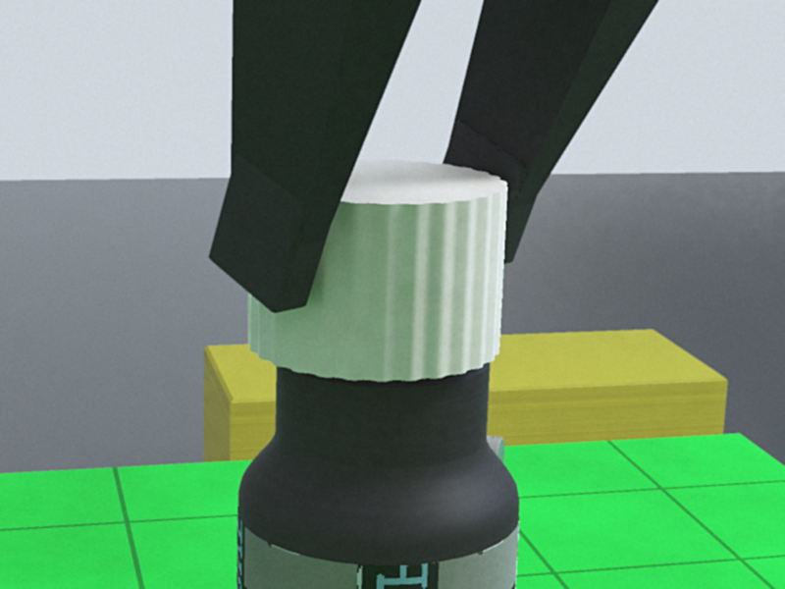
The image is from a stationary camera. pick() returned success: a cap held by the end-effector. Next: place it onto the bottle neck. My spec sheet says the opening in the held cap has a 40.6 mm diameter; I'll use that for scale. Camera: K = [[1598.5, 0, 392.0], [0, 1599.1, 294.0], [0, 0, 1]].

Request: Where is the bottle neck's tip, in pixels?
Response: [383, 351]

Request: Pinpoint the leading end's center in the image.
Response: [373, 343]

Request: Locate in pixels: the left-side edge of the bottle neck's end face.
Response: [281, 348]

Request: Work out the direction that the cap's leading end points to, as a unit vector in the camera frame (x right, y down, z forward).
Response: [-0.03, 0.97, 0.24]

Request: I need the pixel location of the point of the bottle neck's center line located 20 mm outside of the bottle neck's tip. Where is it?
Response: [387, 243]

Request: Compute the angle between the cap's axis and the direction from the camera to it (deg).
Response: 74

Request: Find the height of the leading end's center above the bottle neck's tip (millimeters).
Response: 1.8

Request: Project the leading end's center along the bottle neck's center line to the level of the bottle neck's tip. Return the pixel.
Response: [373, 353]

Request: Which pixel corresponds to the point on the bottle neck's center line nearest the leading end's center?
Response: [383, 342]

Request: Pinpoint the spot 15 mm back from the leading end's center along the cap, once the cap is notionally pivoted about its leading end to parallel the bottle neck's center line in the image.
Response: [376, 262]

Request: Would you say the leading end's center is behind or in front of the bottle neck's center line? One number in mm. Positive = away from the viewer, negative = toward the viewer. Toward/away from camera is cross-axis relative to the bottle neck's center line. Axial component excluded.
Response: -1.4

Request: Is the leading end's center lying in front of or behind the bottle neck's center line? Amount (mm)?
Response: 1.4 mm in front
